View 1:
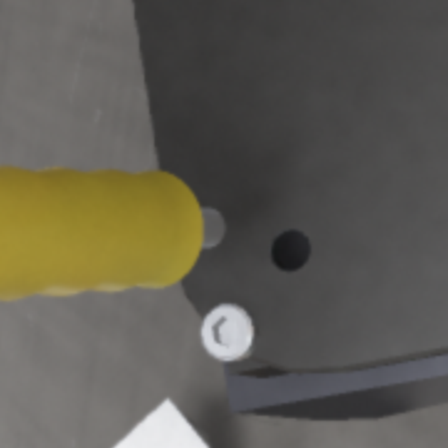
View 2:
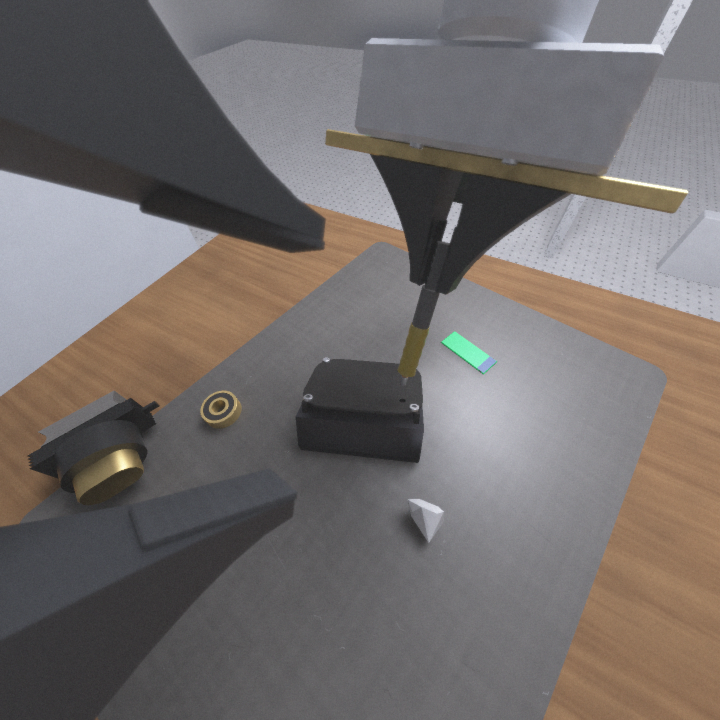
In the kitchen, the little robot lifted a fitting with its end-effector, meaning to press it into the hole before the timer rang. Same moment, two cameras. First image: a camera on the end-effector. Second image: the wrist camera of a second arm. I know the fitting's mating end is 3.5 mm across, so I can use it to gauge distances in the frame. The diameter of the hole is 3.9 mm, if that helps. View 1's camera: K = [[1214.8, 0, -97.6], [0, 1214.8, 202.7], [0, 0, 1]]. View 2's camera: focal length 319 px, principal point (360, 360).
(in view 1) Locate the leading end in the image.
(208, 227)

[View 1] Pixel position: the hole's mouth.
(289, 250)

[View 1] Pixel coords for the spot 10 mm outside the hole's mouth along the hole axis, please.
(238, 234)

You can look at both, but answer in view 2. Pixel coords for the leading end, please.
(402, 384)

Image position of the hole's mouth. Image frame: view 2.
(402, 400)

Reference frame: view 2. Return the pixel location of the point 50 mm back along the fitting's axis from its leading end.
(427, 301)

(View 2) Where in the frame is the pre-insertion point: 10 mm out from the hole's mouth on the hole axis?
(403, 385)

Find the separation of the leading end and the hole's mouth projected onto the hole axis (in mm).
12 mm

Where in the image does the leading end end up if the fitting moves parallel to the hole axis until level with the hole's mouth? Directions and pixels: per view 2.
(400, 402)

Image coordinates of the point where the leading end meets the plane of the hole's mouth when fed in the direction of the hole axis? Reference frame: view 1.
(271, 246)

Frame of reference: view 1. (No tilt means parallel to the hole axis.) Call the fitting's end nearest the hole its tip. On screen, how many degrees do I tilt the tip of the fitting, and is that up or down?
10°, down

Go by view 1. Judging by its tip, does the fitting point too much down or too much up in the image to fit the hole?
up

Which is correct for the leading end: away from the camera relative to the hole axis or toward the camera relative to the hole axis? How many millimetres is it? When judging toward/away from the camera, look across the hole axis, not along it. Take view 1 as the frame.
Away, 2 mm

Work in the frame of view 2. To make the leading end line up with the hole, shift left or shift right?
Right

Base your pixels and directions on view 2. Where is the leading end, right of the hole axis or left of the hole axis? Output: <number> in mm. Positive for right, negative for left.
-1

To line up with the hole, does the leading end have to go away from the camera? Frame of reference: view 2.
Yes
